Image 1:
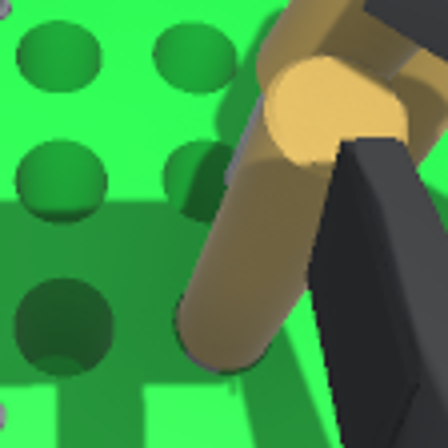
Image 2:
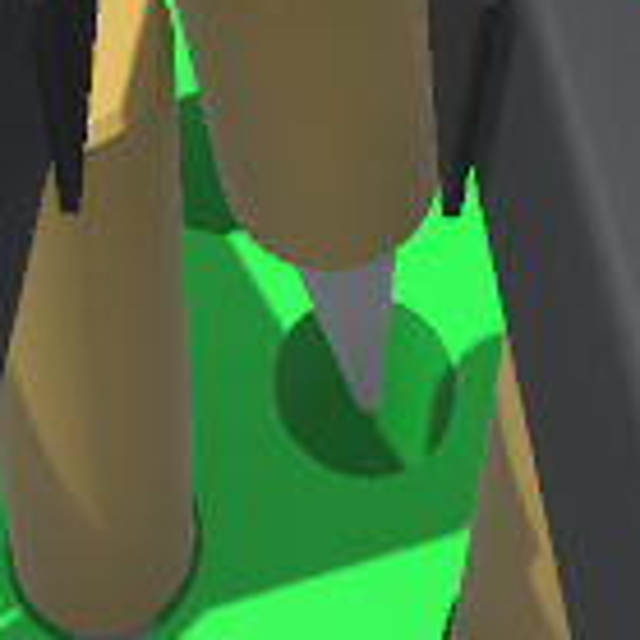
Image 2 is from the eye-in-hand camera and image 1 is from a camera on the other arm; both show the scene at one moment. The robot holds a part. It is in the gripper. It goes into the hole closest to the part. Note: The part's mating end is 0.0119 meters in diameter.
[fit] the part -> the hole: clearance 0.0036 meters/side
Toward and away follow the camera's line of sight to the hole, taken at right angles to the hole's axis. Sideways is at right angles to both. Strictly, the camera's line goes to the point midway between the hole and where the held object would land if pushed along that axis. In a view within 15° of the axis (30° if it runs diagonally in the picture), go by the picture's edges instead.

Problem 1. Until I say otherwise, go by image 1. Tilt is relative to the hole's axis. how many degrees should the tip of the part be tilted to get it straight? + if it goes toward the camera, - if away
+7°
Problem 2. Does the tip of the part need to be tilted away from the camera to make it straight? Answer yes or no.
no
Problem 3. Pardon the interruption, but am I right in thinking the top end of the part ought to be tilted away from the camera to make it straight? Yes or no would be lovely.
Yes
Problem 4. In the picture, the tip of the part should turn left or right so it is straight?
right
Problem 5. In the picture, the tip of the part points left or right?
left
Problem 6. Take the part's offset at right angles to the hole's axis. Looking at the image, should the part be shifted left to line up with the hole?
Yes
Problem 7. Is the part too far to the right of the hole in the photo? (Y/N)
Y
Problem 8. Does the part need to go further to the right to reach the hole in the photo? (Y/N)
N
